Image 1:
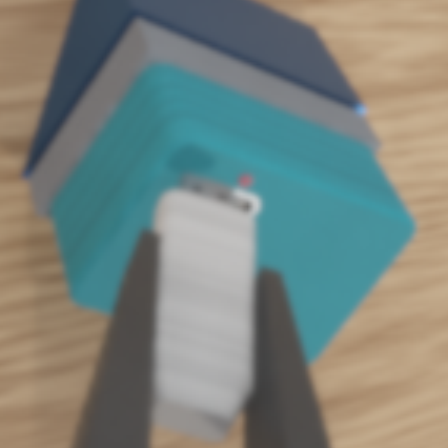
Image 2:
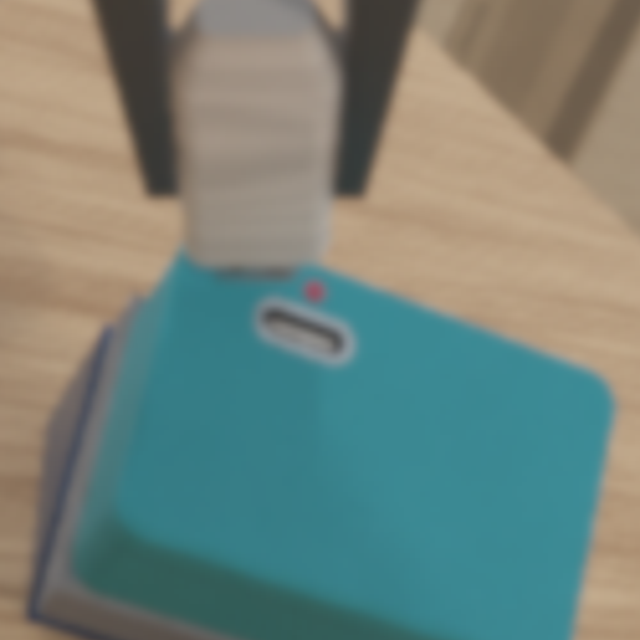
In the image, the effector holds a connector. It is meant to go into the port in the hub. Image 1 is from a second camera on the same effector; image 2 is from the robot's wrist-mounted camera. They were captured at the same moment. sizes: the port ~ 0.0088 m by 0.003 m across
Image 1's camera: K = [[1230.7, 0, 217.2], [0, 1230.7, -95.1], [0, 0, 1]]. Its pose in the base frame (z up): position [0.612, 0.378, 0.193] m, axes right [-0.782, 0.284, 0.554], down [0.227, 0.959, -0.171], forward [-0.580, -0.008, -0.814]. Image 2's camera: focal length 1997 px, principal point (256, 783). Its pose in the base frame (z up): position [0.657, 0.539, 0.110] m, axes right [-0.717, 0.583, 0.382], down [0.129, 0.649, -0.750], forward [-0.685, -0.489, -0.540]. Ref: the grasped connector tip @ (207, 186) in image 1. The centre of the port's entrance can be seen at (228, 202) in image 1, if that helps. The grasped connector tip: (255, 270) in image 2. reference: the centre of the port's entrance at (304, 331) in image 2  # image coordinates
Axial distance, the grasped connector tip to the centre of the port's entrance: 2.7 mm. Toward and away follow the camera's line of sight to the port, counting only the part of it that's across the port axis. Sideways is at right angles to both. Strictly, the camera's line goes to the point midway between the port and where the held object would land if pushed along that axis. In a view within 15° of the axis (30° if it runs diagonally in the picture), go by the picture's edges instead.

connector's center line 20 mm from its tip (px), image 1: (200, 279)
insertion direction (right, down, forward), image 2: [-0.32, 0.19, 0.93]
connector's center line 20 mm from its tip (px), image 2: (255, 167)
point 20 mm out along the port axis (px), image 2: (381, 239)
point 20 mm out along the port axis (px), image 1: (270, 300)
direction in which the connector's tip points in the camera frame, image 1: [0.03, -0.38, 0.93]
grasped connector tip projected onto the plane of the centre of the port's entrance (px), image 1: (202, 174)
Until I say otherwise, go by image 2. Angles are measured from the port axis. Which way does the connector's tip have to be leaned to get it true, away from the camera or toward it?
Toward
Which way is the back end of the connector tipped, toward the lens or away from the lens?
Toward the lens
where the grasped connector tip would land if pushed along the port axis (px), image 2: (247, 282)
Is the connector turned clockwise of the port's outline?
No.
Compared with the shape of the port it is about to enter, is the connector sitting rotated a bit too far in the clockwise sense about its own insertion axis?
No
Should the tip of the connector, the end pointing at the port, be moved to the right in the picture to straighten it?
No
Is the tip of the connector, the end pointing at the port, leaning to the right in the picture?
Yes
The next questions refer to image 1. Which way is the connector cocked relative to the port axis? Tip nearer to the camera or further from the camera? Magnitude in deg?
further, 11°
